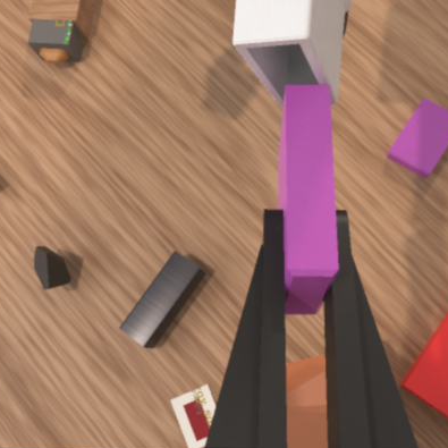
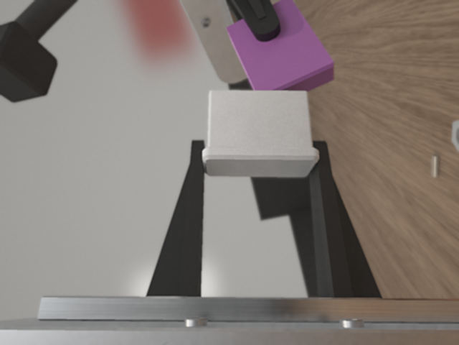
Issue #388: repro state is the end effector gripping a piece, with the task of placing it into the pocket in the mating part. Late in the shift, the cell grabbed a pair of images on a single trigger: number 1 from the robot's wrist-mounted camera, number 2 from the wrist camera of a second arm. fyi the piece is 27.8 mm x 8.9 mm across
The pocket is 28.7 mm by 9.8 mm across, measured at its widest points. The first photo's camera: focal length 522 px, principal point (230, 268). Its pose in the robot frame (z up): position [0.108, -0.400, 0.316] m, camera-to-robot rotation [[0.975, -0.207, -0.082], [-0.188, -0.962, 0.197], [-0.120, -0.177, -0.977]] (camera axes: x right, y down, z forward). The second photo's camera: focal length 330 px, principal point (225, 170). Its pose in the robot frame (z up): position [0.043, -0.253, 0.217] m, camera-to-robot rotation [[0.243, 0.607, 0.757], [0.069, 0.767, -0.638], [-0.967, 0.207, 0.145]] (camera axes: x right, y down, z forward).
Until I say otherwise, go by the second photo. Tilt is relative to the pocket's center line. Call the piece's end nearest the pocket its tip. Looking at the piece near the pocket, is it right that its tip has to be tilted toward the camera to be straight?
No
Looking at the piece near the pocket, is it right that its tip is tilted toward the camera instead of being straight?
Yes
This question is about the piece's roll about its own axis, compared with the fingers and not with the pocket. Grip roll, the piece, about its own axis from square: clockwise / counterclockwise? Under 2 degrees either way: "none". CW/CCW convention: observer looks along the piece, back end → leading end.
none
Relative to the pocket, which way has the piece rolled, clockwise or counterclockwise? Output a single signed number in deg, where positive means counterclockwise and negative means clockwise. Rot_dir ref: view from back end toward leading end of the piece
-17
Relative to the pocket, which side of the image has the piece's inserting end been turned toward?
Right
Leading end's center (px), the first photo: (301, 122)
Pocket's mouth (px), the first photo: (291, 77)
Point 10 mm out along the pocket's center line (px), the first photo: (287, 127)
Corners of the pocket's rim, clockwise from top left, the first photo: (245, 48), (299, 43), (327, 101), (285, 103)
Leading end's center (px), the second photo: (297, 89)
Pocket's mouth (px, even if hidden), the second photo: (256, 101)
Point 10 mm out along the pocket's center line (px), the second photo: (255, 77)
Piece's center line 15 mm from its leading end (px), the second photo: (282, 61)
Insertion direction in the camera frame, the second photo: [-0.01, 0.93, -0.37]
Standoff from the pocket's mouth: 4 mm
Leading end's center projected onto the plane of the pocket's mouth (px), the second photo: (298, 100)
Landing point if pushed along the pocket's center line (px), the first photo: (302, 103)
